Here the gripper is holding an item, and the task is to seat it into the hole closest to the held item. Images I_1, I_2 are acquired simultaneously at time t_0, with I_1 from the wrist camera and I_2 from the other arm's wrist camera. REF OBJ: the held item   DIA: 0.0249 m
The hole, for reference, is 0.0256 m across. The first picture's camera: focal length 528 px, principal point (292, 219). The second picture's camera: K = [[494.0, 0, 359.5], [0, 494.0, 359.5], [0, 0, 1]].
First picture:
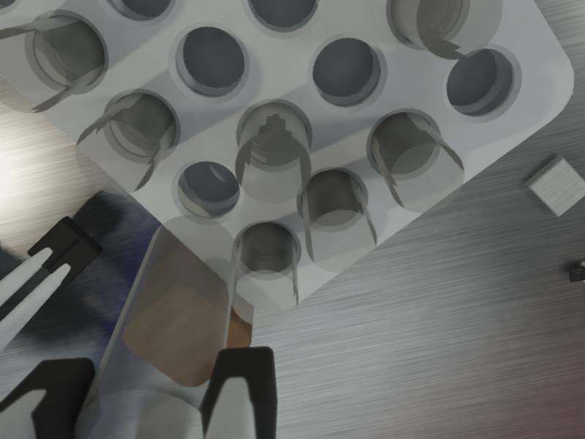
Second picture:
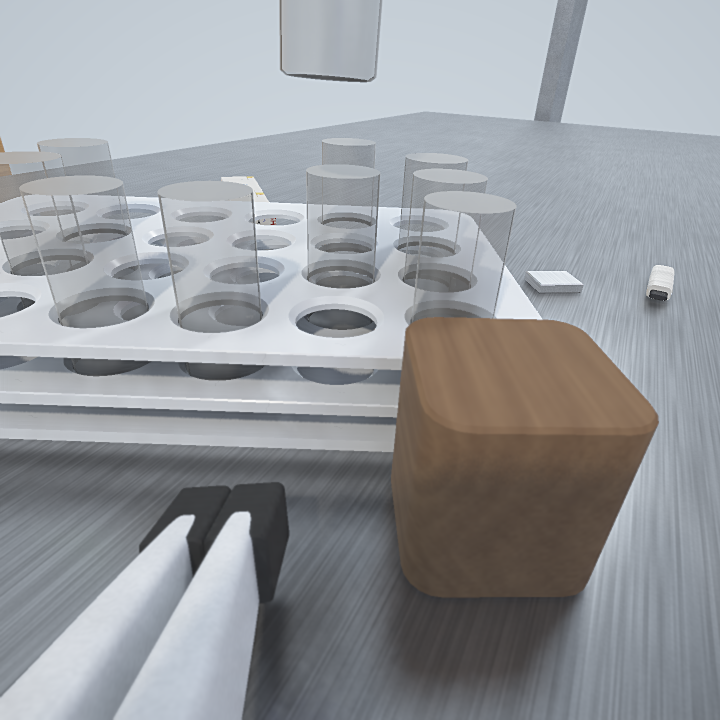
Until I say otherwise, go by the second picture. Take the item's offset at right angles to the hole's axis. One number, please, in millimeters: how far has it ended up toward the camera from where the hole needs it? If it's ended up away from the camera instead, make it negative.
-9.1 mm

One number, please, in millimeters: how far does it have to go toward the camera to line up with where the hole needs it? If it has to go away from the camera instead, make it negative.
+9.1 mm

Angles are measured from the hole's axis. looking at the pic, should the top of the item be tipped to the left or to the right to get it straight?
left

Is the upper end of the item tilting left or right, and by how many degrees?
Right, 2 degrees

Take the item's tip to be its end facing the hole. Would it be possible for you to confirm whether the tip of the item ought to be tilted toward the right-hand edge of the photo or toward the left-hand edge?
It ought to be tilted toward the right-hand edge.

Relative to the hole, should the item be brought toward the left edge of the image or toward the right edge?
It should be brought toward the right edge.
